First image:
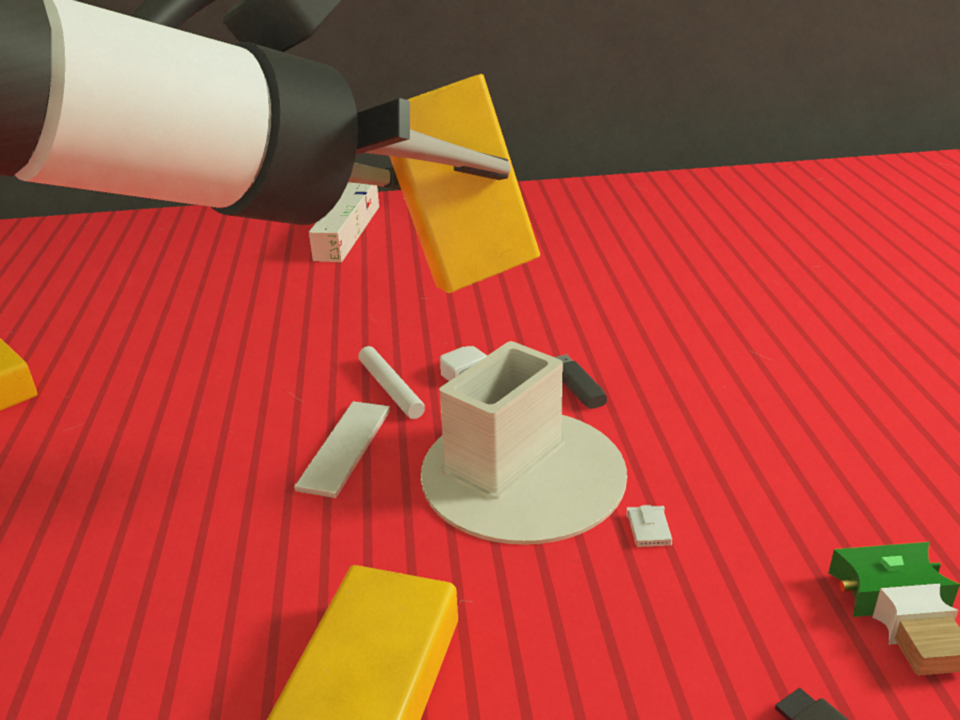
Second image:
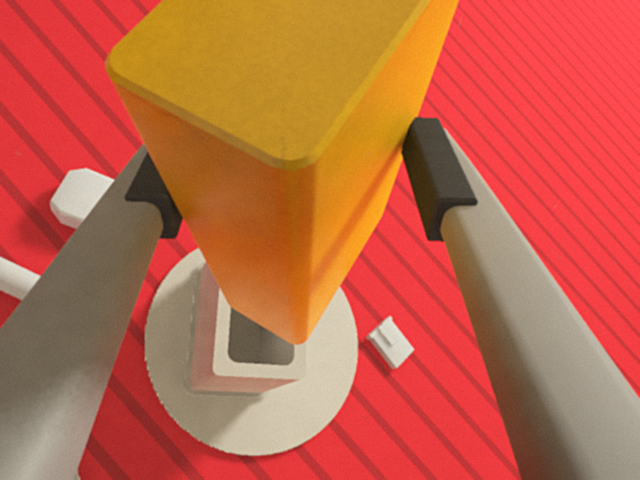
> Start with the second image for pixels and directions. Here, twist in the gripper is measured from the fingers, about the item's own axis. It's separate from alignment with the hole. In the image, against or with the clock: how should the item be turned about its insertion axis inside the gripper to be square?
against the clock

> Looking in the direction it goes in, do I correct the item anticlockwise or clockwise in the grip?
anticlockwise

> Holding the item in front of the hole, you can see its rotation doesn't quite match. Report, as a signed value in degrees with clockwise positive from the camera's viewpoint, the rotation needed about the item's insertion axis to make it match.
-30.7 degrees

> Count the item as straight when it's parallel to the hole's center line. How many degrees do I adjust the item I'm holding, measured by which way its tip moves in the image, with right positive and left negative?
-21.3°

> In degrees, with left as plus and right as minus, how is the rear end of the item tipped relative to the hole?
+21.3°

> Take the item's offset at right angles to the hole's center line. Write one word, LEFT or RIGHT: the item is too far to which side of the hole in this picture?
LEFT

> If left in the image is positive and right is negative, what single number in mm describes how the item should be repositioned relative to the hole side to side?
-5.0 mm

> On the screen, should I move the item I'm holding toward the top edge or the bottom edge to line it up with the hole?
top

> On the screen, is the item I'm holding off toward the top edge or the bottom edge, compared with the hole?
bottom

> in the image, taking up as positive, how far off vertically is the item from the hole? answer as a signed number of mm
-3.0 mm
